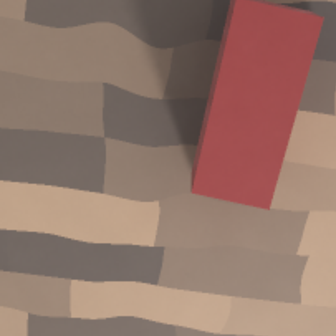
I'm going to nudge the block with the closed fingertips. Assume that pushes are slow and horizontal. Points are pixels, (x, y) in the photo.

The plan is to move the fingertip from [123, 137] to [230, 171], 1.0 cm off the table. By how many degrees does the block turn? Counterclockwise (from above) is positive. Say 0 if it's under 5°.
39
